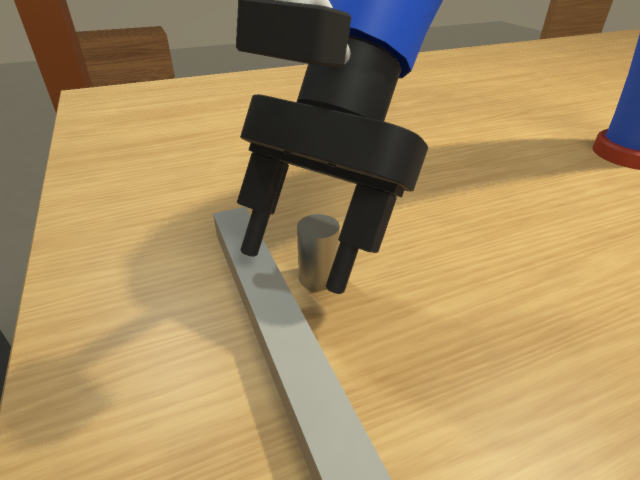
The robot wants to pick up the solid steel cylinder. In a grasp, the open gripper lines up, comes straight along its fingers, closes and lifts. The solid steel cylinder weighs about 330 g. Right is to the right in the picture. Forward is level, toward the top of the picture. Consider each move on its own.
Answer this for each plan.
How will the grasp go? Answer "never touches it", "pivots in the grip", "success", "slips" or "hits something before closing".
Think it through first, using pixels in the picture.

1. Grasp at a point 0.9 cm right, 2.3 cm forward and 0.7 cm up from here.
Open fingertips: (270, 230) and (338, 257)
Their height above the table: 4.9 cm
Way in: clear.
The fingers overlap it by 0.9 cm from their tips.
They meet a corner or a slope.
That's too steep for friction to hold.
Answer: slips

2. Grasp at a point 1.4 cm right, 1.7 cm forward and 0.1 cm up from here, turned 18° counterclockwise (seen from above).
Open fingertips: (270, 248) and (349, 261)
Their height above the table: 4.3 cm
Way in: clear.
The fingers overlap it by 1.6 cm from their tips.
They meet a corner or a slope.
That's too steep for friction to hold.
Answer: slips

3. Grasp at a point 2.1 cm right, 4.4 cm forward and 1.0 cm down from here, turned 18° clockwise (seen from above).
Open fingertips: (295, 228) and (344, 263)
Their height above the table: 3.1 cm
Way in: clear.
The fingers overlap it by 2.5 cm from their tips.
Width at the pads: 3.1 cm
Once gripped, the pads press on it about 10° from head-on.
Weight: about 330 g
Center of mass: (318, 252)
The pads can hold that.
Answer: success
